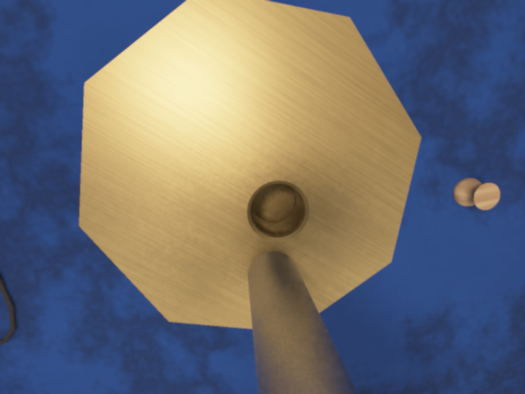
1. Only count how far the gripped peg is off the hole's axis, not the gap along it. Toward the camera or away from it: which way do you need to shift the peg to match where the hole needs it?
Toward
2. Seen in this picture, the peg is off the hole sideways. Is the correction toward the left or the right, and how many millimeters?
Toward the right, 13 mm
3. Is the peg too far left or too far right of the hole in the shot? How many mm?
Left, 13 mm
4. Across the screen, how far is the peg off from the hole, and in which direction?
13 mm to the left
